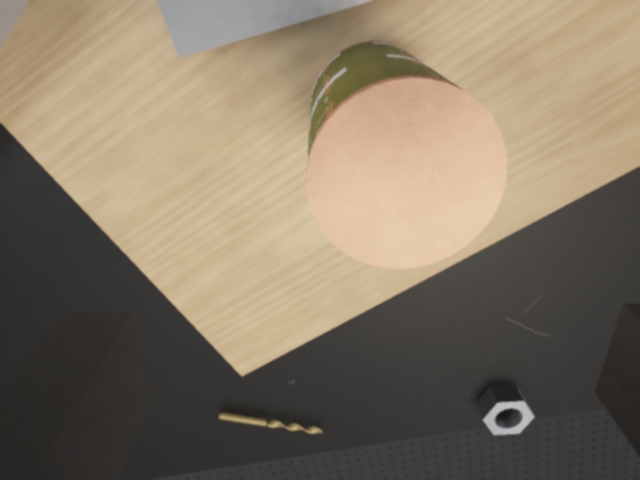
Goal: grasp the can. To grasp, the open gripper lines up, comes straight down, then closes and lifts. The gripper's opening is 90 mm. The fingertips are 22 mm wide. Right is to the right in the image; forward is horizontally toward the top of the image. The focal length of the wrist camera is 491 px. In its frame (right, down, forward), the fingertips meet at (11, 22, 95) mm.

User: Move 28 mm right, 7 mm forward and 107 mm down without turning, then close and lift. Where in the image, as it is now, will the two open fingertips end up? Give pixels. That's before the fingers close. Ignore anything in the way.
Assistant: (300, 156) and (536, 152)

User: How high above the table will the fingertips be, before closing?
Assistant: 93 mm

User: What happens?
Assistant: It's held firmly, and lifts cleanly.

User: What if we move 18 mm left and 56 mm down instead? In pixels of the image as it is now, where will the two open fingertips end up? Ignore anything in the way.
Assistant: (141, 230) and (445, 225)

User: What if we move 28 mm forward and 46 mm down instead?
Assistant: (182, 147) and (539, 141)
